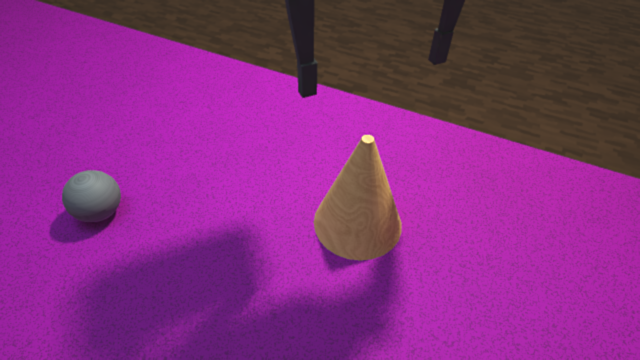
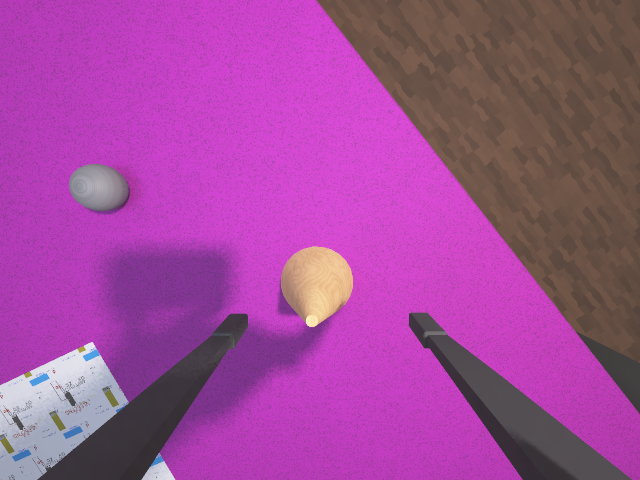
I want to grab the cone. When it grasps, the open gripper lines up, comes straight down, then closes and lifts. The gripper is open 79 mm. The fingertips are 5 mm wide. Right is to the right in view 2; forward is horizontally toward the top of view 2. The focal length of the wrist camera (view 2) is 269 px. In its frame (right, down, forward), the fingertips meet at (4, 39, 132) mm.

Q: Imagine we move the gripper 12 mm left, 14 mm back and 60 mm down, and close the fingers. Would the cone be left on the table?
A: No
